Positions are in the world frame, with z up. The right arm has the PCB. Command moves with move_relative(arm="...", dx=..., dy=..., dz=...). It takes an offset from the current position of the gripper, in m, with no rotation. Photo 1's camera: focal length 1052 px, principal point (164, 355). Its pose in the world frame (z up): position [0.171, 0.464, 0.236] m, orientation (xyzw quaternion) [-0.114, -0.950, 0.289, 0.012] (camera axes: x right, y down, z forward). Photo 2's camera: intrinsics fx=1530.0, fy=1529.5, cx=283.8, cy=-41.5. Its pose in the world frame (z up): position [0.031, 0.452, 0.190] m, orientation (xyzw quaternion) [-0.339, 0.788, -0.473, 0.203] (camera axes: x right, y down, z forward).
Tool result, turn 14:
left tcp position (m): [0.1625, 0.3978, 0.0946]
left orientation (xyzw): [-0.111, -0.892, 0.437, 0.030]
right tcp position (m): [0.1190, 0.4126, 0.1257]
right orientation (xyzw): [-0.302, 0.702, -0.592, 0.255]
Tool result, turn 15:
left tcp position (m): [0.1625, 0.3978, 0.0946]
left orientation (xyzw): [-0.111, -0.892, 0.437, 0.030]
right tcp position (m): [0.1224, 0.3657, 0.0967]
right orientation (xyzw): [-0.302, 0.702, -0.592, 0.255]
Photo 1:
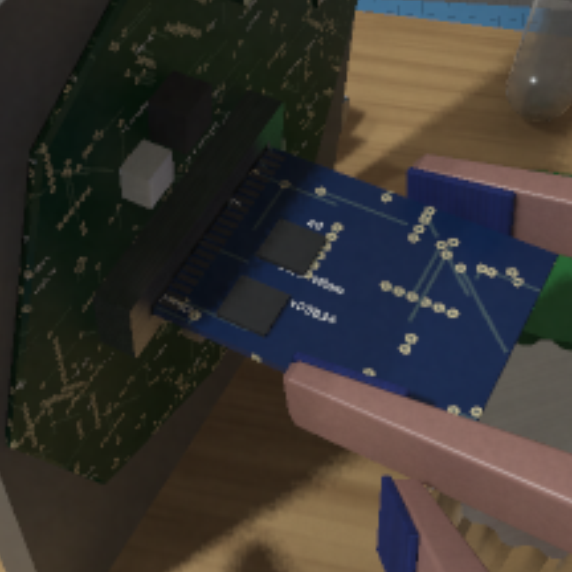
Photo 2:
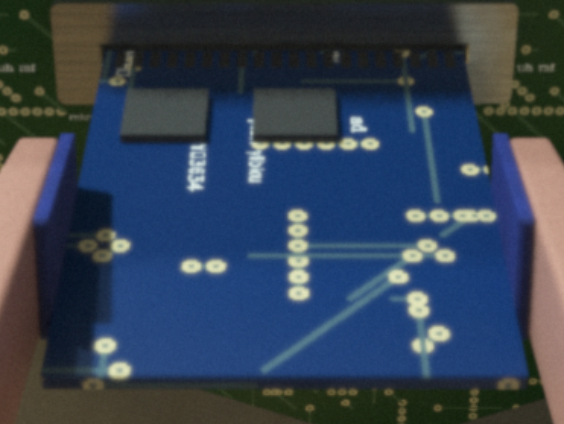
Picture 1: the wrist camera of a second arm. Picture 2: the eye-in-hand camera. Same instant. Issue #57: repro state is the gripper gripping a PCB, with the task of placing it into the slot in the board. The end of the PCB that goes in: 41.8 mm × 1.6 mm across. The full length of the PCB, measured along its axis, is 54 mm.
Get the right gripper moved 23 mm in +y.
move_relative(arm="right", dx=0.0000, dy=0.0230, dz=0.0000)

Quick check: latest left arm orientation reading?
[-0.111, -0.892, 0.437, 0.030]

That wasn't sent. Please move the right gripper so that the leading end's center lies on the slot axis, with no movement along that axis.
move_relative(arm="right", dx=0.0000, dy=0.0000, dz=0.0000)
